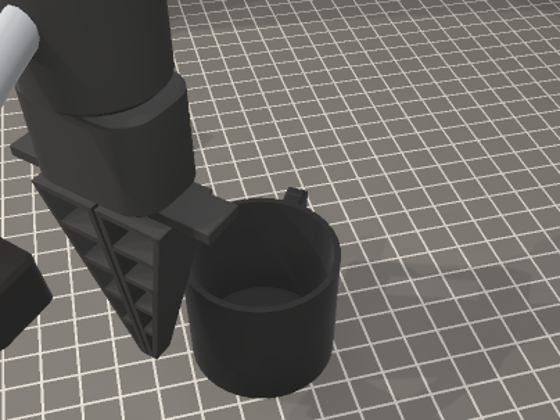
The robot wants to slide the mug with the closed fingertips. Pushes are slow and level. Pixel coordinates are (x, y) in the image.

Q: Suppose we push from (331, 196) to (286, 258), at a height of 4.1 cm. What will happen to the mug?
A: It slides along with almost no turn.
